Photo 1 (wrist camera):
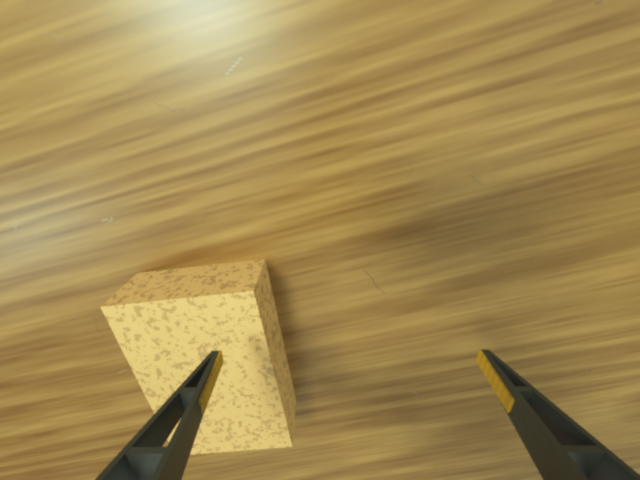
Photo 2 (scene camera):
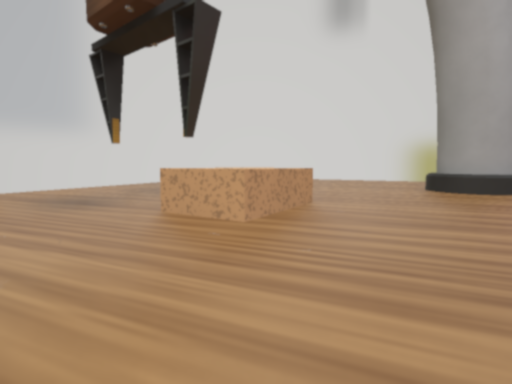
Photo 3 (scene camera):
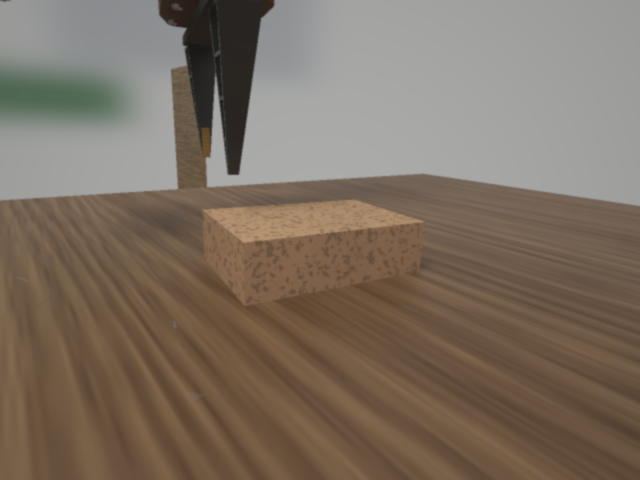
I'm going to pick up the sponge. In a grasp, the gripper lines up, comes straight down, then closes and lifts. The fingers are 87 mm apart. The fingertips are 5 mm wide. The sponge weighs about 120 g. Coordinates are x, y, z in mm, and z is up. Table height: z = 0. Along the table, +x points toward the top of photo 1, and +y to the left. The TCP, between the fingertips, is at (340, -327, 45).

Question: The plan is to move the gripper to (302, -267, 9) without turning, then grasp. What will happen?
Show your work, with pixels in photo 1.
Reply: Open fingertips: (132, 358) and (306, 357)
Their height above the table: 9 mm
Way in: clear.
The fingers overlap it by 17 mm from their tips.
Width at the pads: 61 mm
Once gripped, the pads press on it about 5° from head-on.
Weight: about 120 g
Center of mass: (217, 363), 2 mm horizontally from the middle of where it's gripped
The pads can hold that.
Answer: It's held firmly, and lifts cleanly.
